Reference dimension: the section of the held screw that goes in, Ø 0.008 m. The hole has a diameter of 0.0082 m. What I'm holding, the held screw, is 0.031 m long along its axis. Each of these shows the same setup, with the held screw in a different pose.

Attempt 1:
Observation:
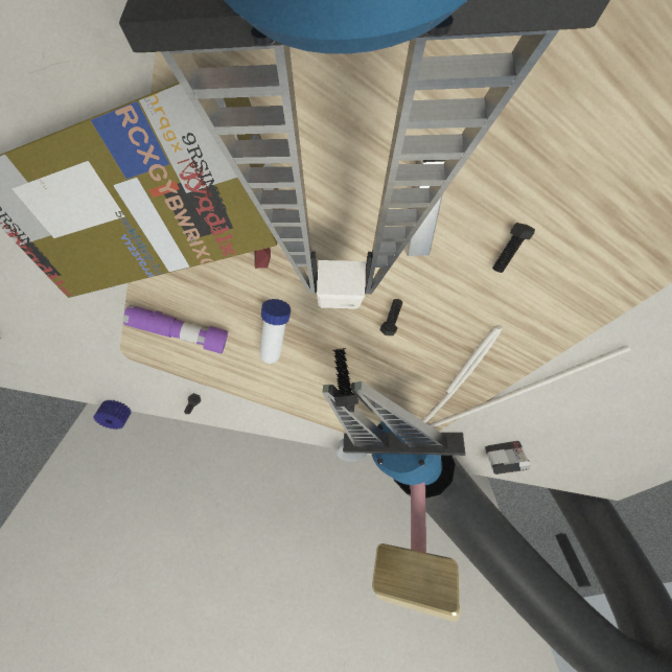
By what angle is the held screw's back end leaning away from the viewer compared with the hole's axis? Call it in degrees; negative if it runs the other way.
3
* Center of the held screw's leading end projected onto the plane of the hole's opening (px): (341, 301)

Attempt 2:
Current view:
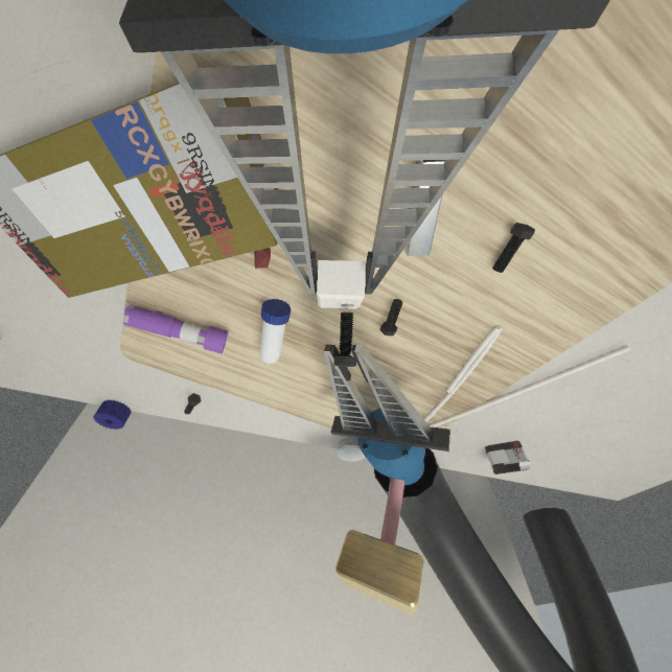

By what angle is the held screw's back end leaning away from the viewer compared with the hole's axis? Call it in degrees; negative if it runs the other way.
0
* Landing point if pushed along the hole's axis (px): (347, 305)

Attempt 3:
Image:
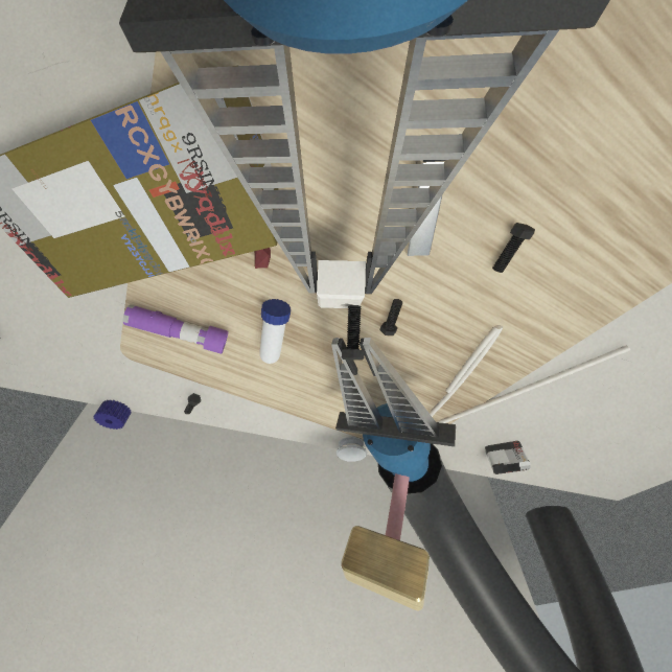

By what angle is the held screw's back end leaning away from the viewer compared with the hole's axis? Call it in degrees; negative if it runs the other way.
0
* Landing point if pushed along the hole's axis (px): (354, 305)

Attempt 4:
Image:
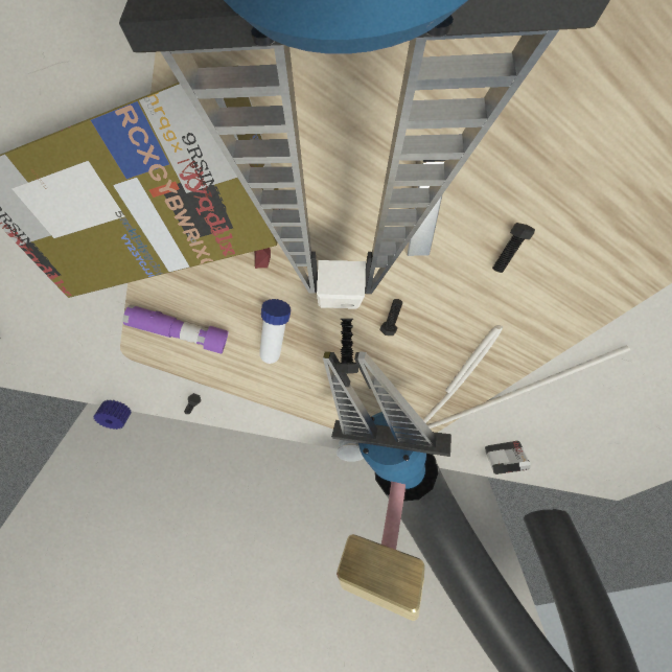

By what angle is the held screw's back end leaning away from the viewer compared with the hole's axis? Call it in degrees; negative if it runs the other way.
8
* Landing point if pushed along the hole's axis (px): (347, 303)

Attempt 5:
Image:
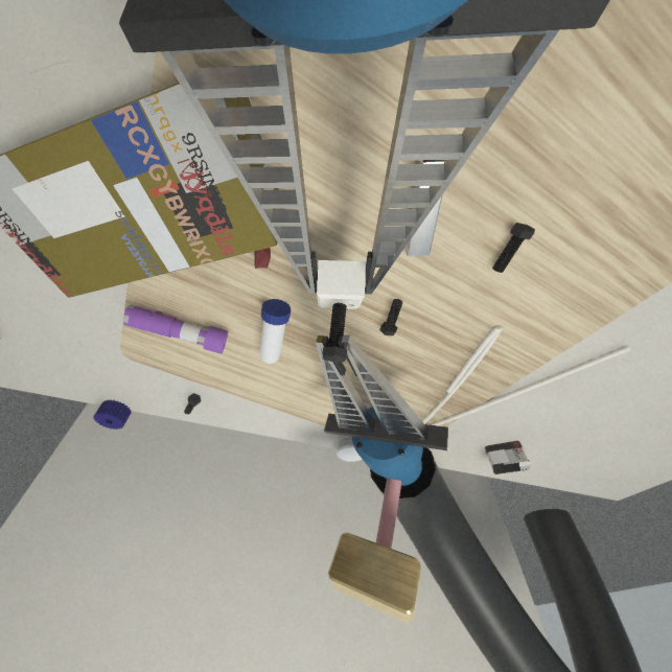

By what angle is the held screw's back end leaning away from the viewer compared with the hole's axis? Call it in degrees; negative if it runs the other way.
-10
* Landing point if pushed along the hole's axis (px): (339, 301)

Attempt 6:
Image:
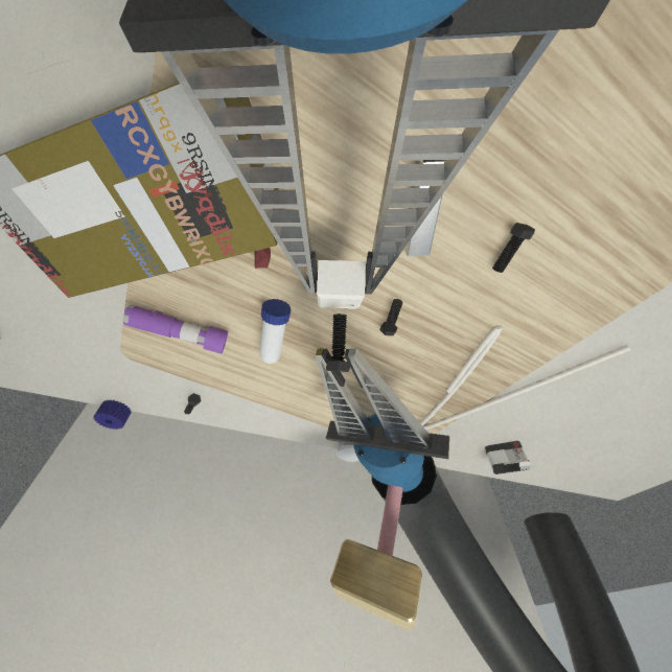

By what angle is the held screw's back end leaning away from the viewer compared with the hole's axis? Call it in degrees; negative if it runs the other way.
0
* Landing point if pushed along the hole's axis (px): (340, 300)

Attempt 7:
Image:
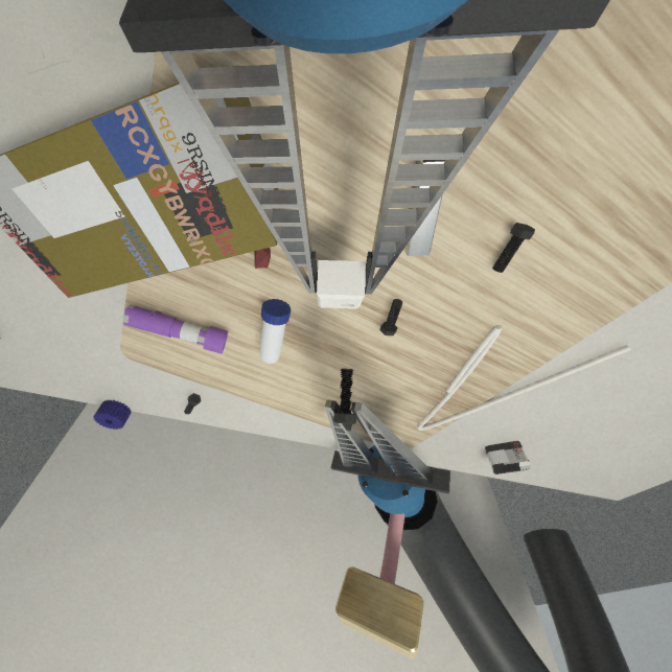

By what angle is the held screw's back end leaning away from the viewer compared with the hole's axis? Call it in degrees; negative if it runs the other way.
-4
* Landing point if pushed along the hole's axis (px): (349, 306)

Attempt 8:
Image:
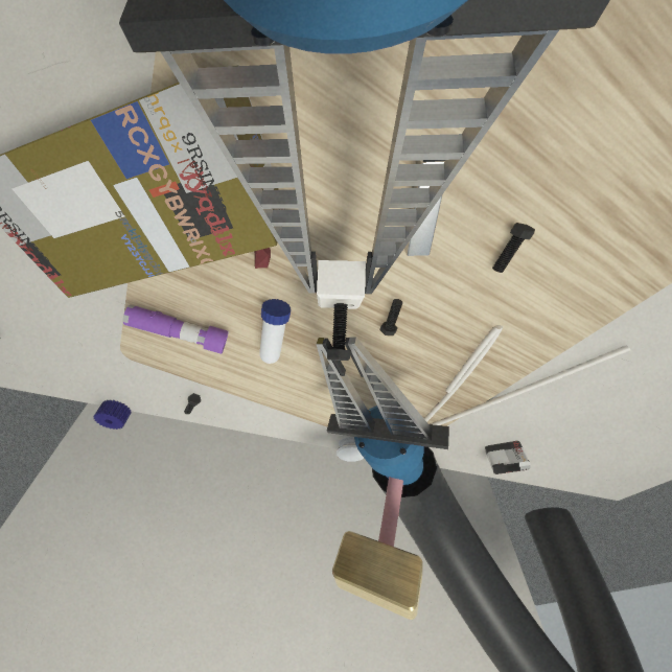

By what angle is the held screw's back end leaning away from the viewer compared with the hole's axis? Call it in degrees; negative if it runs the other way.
0
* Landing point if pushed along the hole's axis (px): (341, 301)
